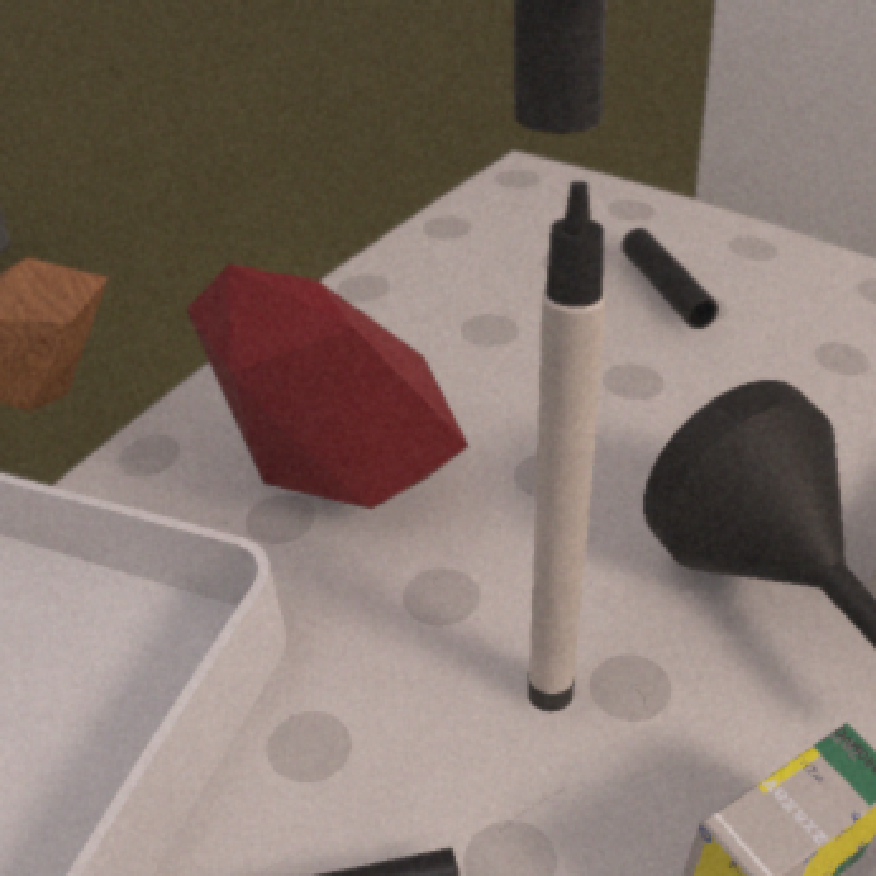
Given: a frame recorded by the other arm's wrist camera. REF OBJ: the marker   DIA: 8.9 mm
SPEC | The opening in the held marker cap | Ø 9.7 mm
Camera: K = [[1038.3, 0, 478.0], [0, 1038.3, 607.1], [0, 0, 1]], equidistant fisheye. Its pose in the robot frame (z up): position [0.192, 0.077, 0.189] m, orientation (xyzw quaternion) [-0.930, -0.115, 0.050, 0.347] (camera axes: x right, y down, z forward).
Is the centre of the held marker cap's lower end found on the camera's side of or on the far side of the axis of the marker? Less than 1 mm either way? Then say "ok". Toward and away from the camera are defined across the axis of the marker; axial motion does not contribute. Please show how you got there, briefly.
Lower end at x=558, y=118, marker at x=579, y=184
Gap along the axis ≈ 8.9 mm
Pushed straight on, it lands at x=556, y=173
Its miss has a component of 10.2 px away from the camera
Scale that way ≈ 2.85 px/mm
Offset = 10.2 / 2.85 = 3.6 mm
Final answer: far side
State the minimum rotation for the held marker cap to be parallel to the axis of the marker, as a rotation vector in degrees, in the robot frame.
[0, 1, 0]
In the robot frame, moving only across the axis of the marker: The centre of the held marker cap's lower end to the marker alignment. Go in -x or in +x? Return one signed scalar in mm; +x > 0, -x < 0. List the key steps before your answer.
Move right ≈ 3.4 mm, along [0.99, 0.16, 0.00]
Move away from the camera ≈ -3.6 mm, along [-0.16, 0.99, 0.00]
x: 3.4 × 0.99 + -3.6 × -0.16 = 3.9 mm
Final answer: 3.9
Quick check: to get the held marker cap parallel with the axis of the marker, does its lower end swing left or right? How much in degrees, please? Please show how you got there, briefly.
Lower end at x=558, y=118
10 mm back along its center line: x=559, y=54
If it were straight, that would be at x=559, y=54
The difference has a component of 0.8 px left
At about 7.26 px/mm, that's 0.8 / 7.26 = 0.1 mm
Its upper end leans asin(0.1 / 10) = 1° that way, so its lower end points right
Final answer: left, 1 deg
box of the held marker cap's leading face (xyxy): [514, 103, 601, 134]
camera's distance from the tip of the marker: 15.4 cm
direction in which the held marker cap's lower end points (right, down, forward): [0.02, 0.66, 0.75]
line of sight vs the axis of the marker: 64 deg
